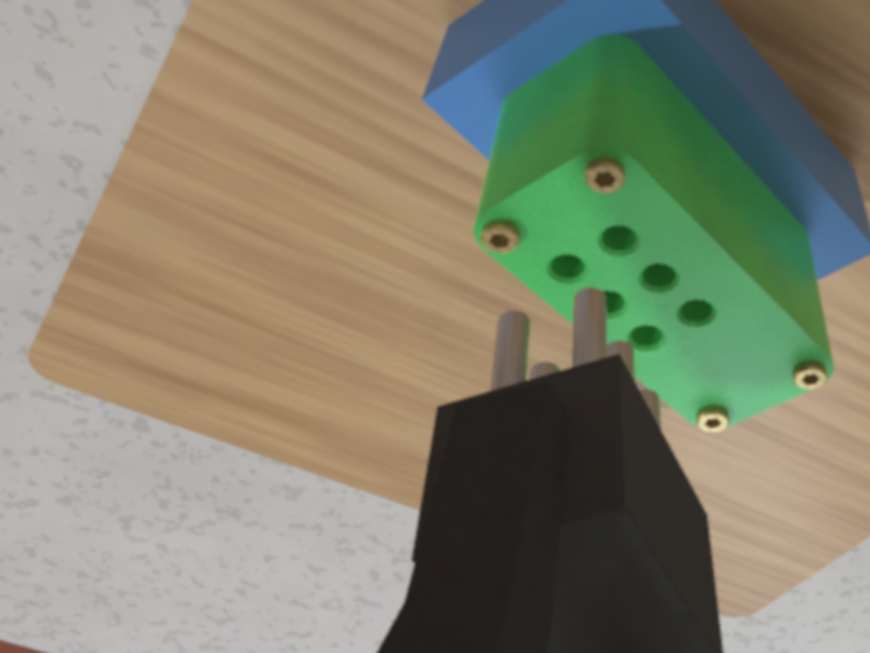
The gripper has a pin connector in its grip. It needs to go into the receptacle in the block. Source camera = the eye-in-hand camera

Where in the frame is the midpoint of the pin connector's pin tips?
[581, 361]

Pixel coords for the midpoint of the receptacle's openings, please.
[633, 291]

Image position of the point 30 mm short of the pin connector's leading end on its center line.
[579, 552]

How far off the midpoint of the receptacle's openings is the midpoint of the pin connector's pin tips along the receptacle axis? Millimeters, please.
27.3 mm

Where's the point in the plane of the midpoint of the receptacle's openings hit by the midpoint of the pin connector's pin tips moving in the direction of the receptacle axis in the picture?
[592, 234]

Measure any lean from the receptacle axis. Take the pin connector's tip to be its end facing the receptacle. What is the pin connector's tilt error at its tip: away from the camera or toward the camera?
The tip is off by 3° away from the camera.

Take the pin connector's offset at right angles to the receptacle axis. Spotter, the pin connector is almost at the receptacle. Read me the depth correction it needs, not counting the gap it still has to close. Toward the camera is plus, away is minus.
-14.2 mm

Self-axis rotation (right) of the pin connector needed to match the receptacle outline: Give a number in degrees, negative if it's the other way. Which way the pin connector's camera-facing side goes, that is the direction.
-18

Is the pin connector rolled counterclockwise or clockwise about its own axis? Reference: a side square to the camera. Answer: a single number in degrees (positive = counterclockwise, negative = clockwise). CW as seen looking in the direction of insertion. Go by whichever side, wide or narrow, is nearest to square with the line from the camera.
22
